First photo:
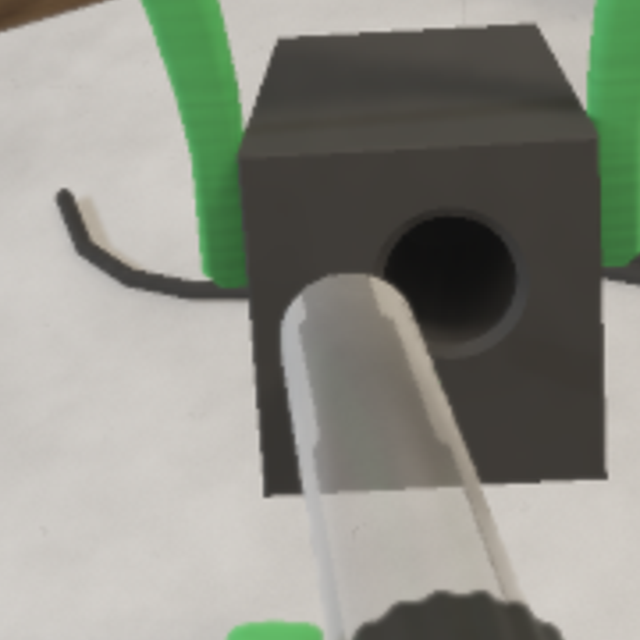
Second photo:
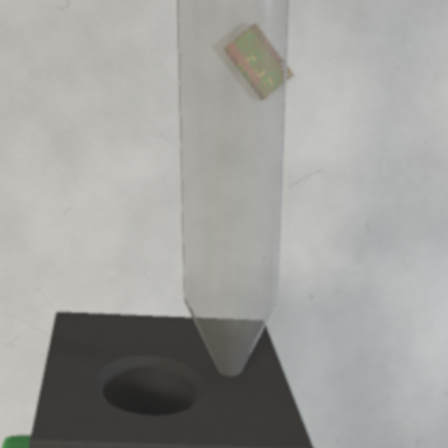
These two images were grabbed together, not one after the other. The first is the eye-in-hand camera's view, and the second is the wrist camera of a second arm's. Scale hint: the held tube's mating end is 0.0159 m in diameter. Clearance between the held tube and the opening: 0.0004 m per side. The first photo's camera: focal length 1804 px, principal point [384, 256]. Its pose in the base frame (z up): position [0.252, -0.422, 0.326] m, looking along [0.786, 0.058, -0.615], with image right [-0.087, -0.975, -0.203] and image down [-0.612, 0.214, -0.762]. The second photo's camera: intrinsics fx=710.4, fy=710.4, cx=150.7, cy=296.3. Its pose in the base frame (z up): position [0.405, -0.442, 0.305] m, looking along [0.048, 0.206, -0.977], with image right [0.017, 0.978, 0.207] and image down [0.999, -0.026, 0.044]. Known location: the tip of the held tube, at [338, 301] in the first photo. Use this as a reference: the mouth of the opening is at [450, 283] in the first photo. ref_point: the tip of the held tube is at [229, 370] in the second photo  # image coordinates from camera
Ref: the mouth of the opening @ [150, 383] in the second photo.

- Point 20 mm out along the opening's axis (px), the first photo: [457, 334]
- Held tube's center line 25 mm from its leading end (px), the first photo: [357, 369]
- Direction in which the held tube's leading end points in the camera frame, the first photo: [-0.11, -0.28, 0.96]
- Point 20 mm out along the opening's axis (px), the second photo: [157, 279]
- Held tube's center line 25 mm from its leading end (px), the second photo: [230, 236]
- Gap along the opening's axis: 3.0 mm
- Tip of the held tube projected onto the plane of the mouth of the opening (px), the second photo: [228, 384]
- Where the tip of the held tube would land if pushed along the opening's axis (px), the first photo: [339, 294]

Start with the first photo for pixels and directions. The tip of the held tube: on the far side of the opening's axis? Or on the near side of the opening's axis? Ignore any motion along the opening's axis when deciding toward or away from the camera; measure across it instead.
Far side

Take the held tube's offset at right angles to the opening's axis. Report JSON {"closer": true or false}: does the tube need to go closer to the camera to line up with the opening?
{"closer": true}

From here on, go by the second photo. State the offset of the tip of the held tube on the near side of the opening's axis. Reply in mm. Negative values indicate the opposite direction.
-2.4

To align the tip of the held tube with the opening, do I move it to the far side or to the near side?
Near side
